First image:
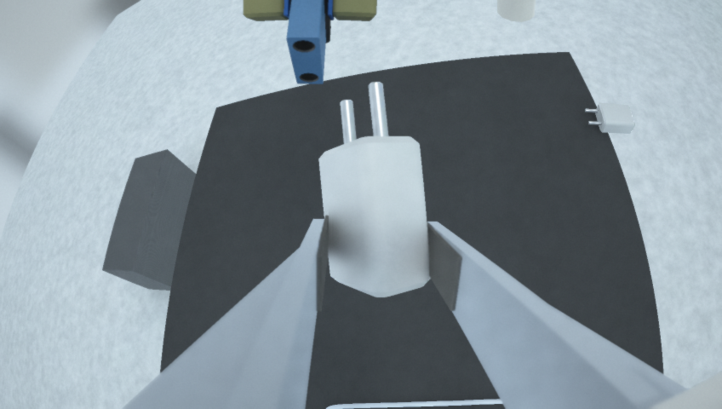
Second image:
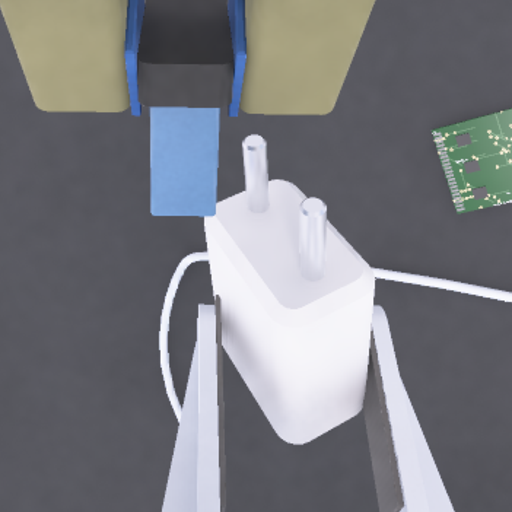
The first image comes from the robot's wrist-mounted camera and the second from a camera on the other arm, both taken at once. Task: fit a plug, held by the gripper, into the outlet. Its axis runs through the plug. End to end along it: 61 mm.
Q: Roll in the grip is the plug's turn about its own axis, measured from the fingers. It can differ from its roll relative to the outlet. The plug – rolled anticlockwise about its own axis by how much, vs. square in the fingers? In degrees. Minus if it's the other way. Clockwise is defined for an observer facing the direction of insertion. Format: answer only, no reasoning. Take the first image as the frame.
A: -26
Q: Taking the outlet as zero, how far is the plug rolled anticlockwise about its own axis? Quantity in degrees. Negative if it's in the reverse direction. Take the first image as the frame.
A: -25
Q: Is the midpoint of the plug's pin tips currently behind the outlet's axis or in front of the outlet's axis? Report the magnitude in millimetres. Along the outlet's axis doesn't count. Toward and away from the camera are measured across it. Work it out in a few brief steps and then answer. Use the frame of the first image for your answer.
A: The first image: tip at (359, 92), outlet at (306, 63)
The second image: tip at (281, 171), outlet at (184, 161)
Let g be the gap along the axis, d the offset away from the first image's camera, and s the offset to the right in the first image
s ≈ 16.9 mm
In the first image it looks 8.0 mm out along the axis: 0.86 g + 0.51 d - 0.05 s = 8.0
In the second image it looks 1.4 mm out along the axis: 0.84 g - 0.54 d - 0.02 s = 1.4
Solving: g = 6.3 mm, d = 6.6 mm
=> 6.6 mm behind
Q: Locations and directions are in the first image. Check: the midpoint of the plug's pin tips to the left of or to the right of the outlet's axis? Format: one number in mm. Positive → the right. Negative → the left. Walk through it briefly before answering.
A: Tip at (359, 92), outlet at (306, 63)
Gap along the axis ≈ 6.3 mm
Pushed straight in, it lands at (360, 75)
Its miss has a component of 54.0 px to the right
Scale that way ≈ 3.19 px/mm
Offset = 54.0 / 3.19 = 16.9 mm
=> 16.9
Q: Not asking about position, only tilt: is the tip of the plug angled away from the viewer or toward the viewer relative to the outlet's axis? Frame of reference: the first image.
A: toward
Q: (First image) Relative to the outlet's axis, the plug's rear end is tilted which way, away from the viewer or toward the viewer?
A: away
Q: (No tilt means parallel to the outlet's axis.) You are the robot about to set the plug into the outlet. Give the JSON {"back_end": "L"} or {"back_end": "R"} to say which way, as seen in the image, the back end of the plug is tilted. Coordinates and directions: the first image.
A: {"back_end": "R"}
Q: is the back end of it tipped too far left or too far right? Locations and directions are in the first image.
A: right
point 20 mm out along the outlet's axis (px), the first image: (302, 123)
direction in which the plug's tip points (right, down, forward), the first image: [-0.09, -1.00, -0.03]
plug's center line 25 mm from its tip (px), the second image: (285, 266)
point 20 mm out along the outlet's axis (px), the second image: (182, 260)
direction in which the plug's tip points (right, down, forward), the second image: [-0.10, -0.78, -0.62]
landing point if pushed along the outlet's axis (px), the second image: (284, 139)
